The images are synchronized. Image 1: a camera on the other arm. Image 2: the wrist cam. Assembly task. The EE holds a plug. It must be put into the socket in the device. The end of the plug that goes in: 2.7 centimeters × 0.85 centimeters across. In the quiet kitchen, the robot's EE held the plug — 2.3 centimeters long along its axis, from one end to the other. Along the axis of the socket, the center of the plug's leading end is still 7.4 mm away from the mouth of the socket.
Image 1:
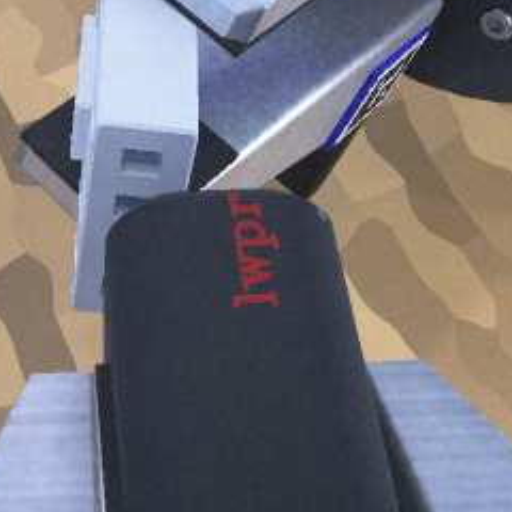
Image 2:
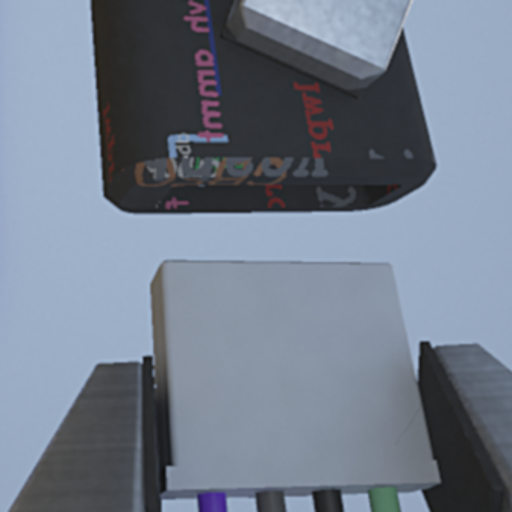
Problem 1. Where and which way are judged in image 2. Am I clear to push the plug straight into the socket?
No. Tilt the plug's rear end 7.4 degrees away from the camera, pivoting on its leading end. Turn it 4.9 degrees clockwise, as seen from its rear end. Shift the plug 2.3 mm right and 4.9 mm towards the camera. Then push it straight in.
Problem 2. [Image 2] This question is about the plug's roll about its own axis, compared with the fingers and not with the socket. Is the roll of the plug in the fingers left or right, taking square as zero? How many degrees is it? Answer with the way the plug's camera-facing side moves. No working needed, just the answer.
11.4 degrees right
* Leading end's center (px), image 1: [129, 229]
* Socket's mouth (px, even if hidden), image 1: [201, 304]
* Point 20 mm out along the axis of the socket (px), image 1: [176, 112]
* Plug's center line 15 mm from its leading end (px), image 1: [134, 102]
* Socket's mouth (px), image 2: [278, 196]
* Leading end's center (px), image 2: [269, 273]
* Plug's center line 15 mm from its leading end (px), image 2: [287, 411]
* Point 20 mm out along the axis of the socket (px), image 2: [308, 383]
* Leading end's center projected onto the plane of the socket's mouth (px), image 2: [260, 210]
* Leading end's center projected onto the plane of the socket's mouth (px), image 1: [136, 307]
